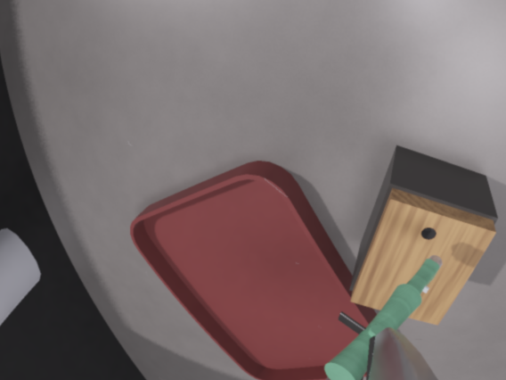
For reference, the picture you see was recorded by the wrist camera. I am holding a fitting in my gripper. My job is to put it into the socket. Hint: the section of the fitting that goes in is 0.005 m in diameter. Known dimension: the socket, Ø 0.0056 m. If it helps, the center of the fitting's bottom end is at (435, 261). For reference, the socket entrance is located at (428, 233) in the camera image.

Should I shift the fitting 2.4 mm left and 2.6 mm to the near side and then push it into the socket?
Not yet. Tilt the fitting's rear end 23° right and 9° to the far side, pivoting on its leading end. Then make that move, and slide it straight in.

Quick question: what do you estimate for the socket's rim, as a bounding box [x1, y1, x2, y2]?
[420, 227, 436, 239]

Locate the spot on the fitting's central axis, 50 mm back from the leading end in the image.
(356, 357)

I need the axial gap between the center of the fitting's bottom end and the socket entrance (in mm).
12.4 mm

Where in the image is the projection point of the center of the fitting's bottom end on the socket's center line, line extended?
(428, 255)

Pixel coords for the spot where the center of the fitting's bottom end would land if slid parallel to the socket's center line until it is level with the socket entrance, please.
(435, 239)
